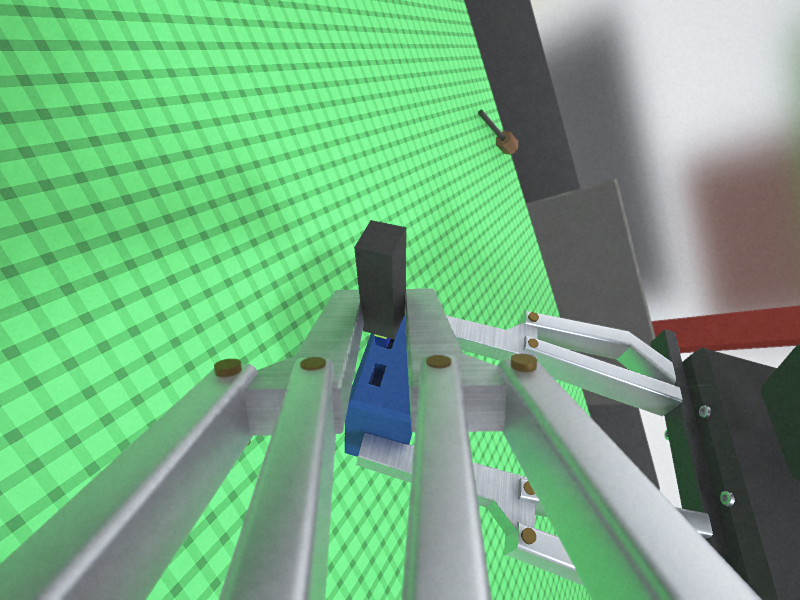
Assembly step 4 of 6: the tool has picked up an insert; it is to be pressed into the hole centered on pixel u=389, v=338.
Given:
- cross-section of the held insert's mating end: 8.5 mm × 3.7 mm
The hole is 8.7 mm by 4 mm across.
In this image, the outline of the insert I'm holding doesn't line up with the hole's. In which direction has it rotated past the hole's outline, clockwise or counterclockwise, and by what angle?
Clockwise, 5°.

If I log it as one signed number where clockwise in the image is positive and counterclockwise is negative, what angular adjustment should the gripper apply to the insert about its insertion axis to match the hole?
-5°

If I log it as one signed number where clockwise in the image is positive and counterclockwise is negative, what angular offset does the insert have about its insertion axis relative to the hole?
5°

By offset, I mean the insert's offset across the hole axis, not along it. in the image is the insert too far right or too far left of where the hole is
too far left

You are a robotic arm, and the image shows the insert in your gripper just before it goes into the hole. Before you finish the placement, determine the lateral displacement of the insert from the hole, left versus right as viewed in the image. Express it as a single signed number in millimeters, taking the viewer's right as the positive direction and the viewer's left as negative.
-1.2 mm

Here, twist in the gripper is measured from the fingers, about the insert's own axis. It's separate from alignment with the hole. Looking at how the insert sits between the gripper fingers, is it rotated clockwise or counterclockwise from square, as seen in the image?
Clockwise

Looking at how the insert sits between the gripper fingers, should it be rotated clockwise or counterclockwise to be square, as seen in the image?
Counterclockwise

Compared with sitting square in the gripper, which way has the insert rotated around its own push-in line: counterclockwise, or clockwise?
It has rotated clockwise, by 19 degrees.

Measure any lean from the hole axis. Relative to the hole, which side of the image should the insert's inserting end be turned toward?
Left

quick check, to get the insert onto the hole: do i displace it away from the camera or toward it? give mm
away from the camera, 13.2 mm

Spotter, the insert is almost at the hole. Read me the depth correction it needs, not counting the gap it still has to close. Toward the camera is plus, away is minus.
-13.2 mm
